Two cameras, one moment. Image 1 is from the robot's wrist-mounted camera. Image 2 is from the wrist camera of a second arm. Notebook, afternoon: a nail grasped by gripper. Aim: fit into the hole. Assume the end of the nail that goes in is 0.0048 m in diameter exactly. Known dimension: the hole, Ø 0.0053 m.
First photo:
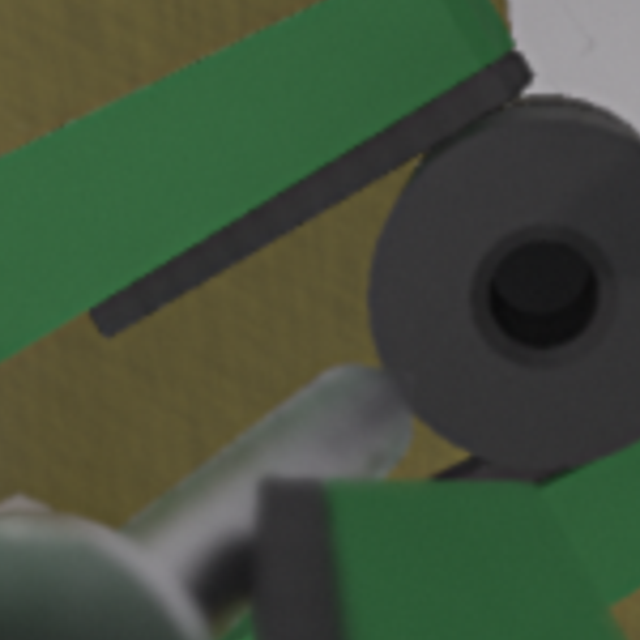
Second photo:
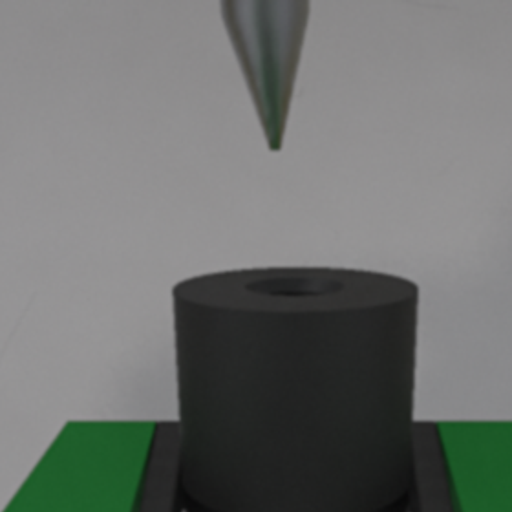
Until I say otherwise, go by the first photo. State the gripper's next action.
Tilt the nail's back end 13° right and 5° toward the top of the picture, pivoting on its tip. Move the nail 0.006 m right and 0.003 m toward the top of the picture. Then guide it straight in.

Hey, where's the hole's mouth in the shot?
(543, 297)

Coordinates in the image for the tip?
(404, 379)

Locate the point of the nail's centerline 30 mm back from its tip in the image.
(144, 605)

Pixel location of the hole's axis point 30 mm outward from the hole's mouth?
(557, 418)

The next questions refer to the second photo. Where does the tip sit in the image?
(275, 149)

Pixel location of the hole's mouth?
(295, 286)

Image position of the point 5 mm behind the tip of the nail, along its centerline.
(268, 57)

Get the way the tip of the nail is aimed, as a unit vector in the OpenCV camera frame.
[0.06, 0.83, 0.56]

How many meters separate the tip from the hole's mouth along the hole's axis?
0.009 m

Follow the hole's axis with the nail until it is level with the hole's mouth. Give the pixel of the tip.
(277, 305)

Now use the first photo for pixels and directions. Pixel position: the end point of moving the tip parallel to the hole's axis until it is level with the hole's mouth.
(413, 346)
